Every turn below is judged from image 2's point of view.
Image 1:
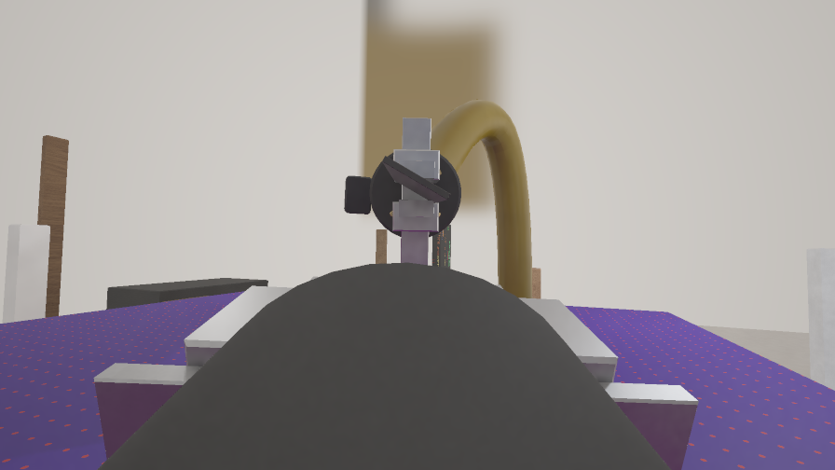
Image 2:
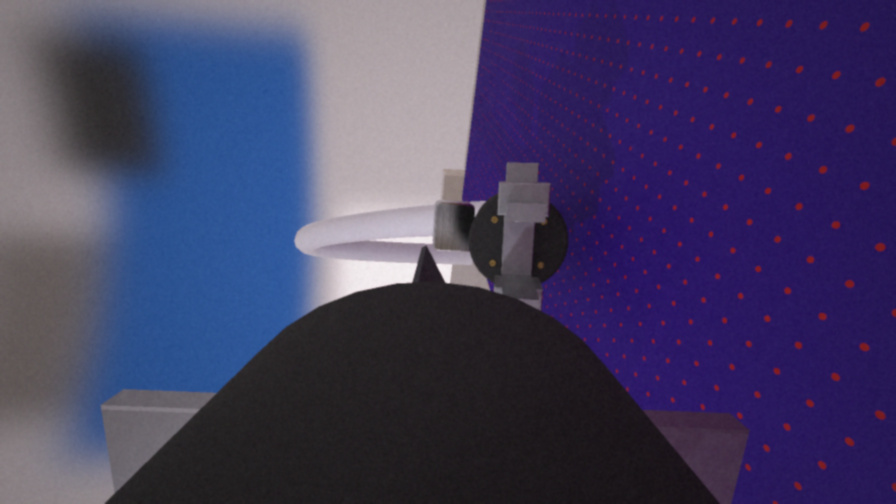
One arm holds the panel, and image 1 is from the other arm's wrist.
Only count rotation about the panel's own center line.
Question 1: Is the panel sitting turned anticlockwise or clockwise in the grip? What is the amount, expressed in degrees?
29.1° anticlockwise
